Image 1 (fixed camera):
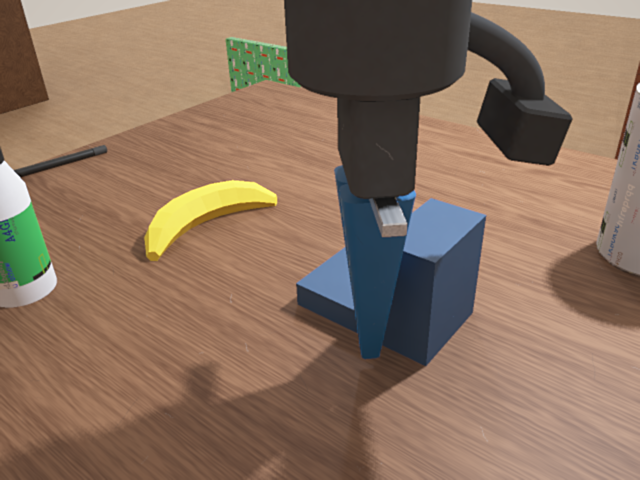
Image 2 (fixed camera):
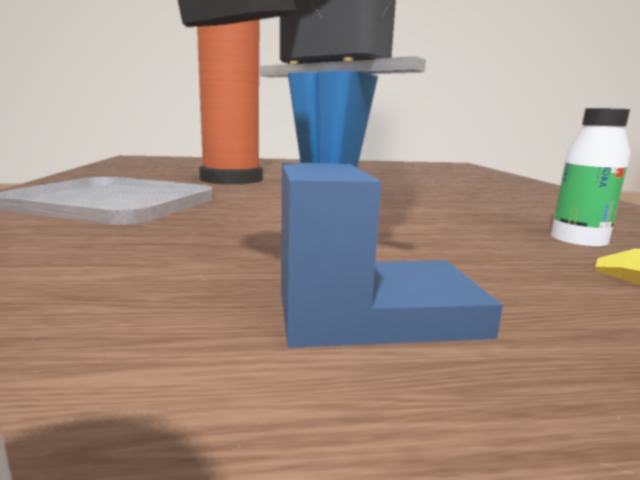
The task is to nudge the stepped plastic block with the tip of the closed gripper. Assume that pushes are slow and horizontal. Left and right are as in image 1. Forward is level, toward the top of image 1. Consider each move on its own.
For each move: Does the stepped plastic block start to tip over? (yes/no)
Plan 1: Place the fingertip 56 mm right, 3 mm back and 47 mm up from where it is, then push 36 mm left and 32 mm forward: no
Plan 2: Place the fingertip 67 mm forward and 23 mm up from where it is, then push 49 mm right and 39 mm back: no
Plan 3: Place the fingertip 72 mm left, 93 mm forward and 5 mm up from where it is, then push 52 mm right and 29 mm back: no
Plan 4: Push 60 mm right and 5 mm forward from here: no
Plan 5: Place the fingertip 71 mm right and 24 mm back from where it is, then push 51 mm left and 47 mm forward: no
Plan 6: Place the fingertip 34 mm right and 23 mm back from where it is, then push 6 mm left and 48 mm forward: no
